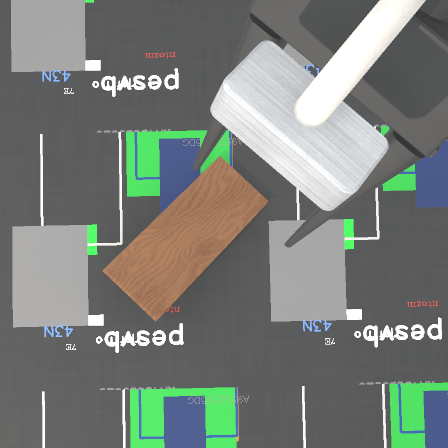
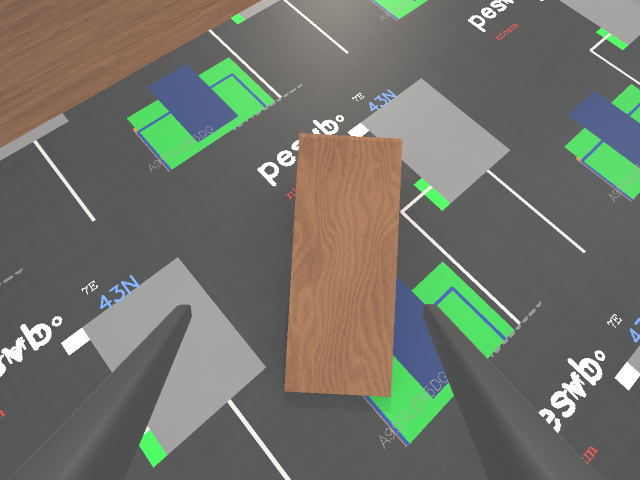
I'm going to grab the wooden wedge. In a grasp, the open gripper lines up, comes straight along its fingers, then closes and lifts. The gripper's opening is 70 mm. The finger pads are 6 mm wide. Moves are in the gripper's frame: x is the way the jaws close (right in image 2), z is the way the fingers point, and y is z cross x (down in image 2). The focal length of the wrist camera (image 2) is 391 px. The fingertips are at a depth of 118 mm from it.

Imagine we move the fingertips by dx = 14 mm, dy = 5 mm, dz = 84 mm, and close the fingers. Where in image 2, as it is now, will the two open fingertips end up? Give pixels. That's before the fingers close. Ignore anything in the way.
(266, 226) and (404, 226)

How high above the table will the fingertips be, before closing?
18 mm

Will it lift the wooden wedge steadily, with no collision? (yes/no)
yes

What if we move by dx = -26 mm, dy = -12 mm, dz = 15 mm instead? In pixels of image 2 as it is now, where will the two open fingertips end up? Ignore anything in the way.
(118, 253) and (336, 254)

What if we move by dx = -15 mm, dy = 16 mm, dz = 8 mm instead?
(157, 336) and (366, 335)

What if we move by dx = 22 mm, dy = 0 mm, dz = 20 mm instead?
(270, 278) and (468, 278)

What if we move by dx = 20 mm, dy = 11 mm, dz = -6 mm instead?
(256, 353) and (488, 352)

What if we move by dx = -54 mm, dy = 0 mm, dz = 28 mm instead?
(61, 267) and (255, 268)

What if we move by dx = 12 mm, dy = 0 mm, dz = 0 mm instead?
(231, 310) and (461, 310)

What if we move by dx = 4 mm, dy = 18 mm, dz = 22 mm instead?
(222, 318) and (411, 318)

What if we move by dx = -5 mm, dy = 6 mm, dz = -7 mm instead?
(168, 342) and (408, 341)
